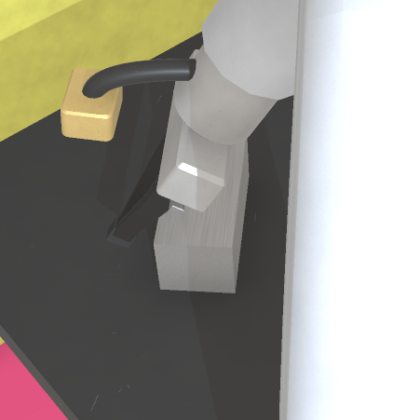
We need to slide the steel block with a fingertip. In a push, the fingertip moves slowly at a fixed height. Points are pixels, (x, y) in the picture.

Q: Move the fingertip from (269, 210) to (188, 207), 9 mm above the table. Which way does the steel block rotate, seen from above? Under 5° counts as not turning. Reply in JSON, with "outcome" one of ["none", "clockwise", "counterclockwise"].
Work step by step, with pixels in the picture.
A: In the picture, it goes mostly left.
The center of mass is at (204, 207). Projected to the push's height, it's at (206, 222).
The push's line passes above the center of mass.
Pushing left, above the center of mass, turns it counterclockwise.
Answer: {"outcome": "counterclockwise"}
